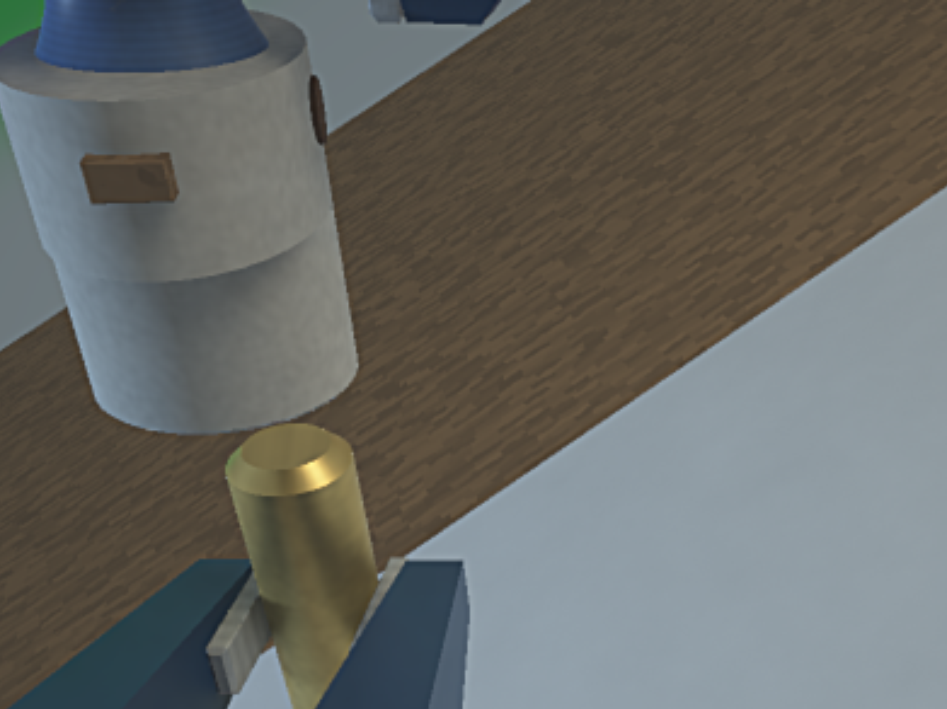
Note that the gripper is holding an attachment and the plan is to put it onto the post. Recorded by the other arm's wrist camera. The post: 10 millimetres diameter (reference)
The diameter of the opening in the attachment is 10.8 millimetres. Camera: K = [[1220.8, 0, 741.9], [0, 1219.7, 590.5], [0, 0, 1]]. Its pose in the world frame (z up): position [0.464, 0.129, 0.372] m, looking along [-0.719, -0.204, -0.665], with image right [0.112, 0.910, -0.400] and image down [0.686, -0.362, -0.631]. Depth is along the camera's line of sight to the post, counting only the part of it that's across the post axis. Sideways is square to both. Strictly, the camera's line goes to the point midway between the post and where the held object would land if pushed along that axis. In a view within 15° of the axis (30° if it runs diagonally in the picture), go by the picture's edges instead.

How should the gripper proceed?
Tilt the attachment's tail end 3° closer to the camera, pivoting on its leading end. Move the attachment 0.25 cm right and 1.15 cm farther from the camera. Then guide it straight on.

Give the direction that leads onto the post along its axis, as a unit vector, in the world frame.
[0.08, -0.44, -0.90]

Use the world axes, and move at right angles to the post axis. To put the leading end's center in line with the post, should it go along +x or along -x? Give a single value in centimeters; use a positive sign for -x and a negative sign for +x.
1.17

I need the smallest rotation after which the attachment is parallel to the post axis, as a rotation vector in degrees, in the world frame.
[1, 3, -1]

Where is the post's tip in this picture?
(286, 446)

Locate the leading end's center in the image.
(230, 377)

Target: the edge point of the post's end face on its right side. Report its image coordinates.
(330, 437)

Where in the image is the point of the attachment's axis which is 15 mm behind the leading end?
(178, 148)

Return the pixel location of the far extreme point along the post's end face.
(280, 424)

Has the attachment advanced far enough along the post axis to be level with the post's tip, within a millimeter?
no

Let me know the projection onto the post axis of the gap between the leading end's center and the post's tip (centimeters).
1.28

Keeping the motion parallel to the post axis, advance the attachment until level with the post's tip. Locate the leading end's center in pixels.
(271, 531)

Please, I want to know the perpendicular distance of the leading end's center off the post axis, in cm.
1.18
